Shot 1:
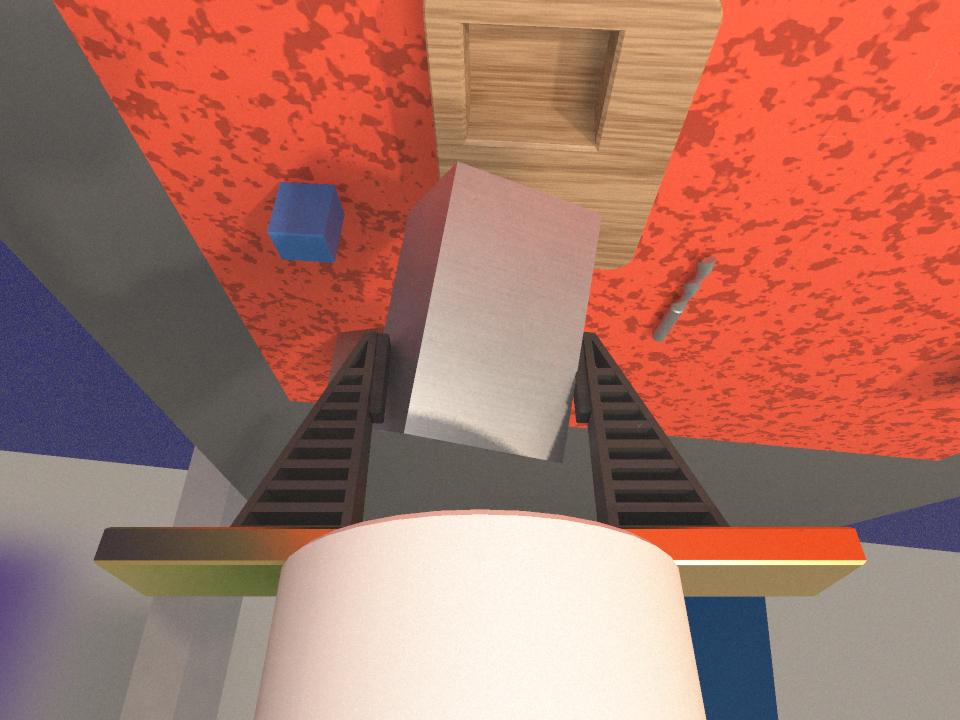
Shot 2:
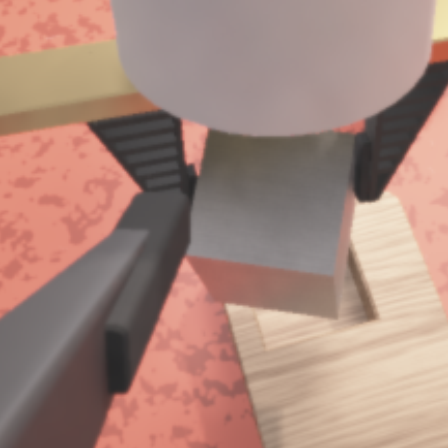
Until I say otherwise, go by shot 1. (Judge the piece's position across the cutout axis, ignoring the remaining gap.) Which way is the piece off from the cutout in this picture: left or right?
left
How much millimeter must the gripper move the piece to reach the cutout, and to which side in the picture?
6.4 mm to the right
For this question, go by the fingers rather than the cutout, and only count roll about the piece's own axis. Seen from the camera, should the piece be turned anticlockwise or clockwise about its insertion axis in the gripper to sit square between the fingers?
Anticlockwise
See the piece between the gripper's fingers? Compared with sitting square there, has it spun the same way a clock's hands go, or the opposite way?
It has spun the same way as a clock's hands, by 23.1°.
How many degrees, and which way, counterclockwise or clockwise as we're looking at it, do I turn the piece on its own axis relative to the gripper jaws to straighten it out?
23.1 degrees counterclockwise
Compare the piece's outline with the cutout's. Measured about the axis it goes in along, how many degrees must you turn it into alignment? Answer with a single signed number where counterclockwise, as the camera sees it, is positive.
+25.6 degrees
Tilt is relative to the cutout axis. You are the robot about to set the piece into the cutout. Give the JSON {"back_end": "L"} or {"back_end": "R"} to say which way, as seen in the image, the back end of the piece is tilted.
{"back_end": "L"}
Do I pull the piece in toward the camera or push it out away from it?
Pull it in toward the camera, 5.3 mm.
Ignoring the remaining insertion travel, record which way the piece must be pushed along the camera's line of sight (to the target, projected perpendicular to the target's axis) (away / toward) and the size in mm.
Toward, 5.3 mm
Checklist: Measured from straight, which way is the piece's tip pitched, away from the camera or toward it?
The tip is pitched 15.8° toward the camera.
